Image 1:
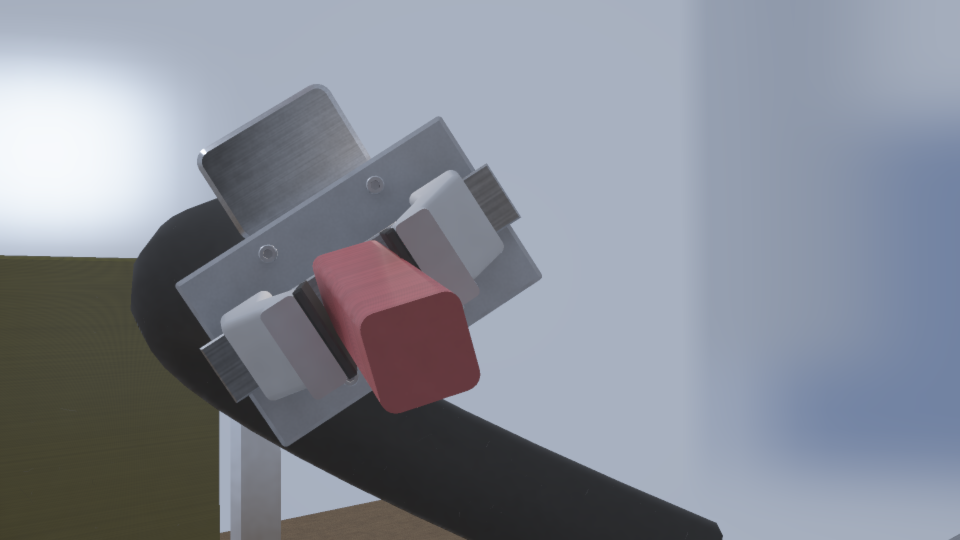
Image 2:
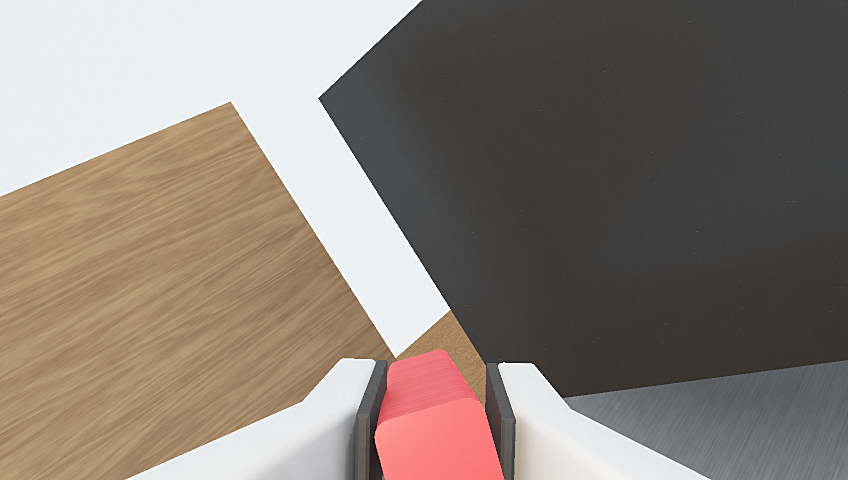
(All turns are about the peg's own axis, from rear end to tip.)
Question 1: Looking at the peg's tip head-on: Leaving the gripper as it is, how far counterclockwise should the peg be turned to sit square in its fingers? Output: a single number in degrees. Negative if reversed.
17

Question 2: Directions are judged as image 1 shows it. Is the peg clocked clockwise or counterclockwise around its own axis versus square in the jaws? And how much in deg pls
clockwise, 17°

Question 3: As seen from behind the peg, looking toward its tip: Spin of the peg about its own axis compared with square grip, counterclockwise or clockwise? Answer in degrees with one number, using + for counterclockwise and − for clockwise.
17

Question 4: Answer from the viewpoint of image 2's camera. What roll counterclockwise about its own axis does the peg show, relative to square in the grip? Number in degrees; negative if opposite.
17
